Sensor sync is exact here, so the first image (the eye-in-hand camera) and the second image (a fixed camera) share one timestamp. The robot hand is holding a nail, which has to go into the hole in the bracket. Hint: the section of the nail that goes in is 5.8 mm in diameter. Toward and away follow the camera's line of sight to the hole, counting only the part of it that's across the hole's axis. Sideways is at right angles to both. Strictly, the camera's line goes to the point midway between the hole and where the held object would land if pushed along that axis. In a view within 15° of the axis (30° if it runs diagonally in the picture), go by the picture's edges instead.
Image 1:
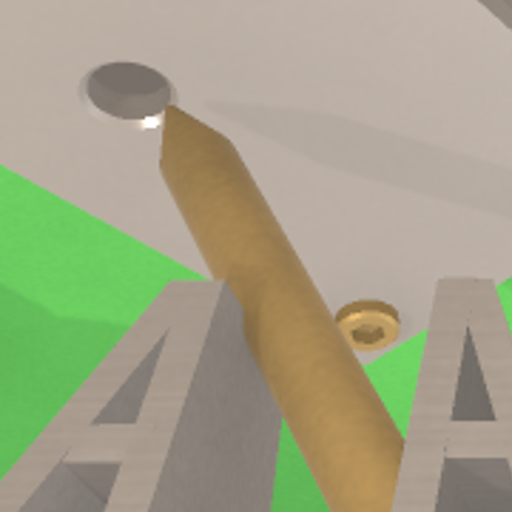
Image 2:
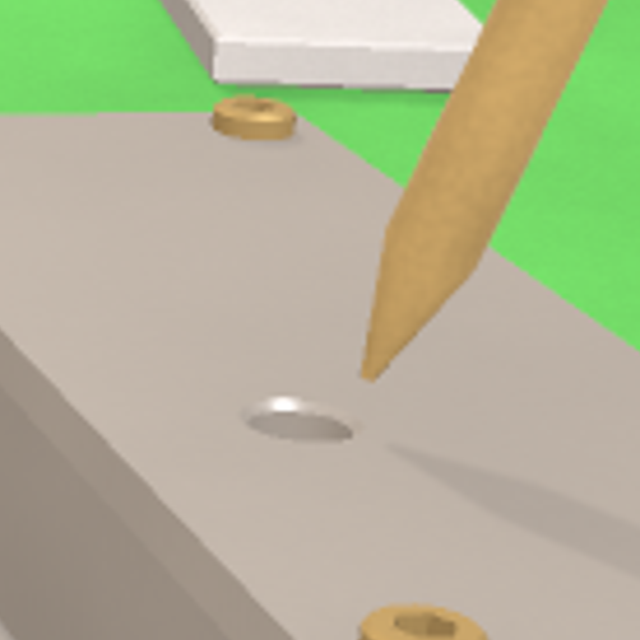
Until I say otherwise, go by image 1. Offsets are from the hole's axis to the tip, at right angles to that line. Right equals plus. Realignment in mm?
-3 mm
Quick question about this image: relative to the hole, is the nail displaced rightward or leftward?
It's displaced rightward.
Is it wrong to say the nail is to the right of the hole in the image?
No
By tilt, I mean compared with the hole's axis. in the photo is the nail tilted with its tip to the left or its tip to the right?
left
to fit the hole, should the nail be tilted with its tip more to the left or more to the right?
right
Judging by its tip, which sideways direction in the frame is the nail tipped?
Left
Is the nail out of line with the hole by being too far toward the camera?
Yes
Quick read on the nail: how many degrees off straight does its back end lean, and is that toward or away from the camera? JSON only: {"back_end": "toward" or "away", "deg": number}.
{"back_end": "toward", "deg": 16}
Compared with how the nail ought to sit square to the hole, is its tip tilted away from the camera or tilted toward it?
Away from the camera
